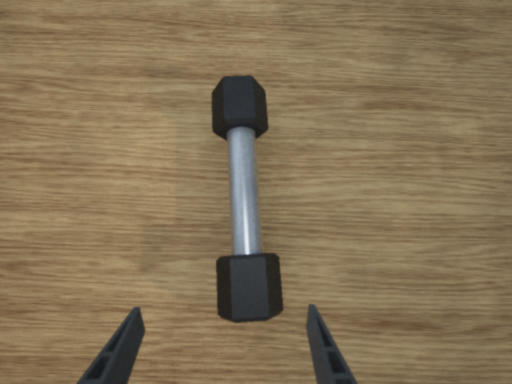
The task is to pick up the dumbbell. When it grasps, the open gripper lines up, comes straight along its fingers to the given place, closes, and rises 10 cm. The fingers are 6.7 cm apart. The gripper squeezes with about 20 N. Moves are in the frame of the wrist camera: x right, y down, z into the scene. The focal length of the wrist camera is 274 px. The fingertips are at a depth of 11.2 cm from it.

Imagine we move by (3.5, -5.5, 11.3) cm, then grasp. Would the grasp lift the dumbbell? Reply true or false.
false
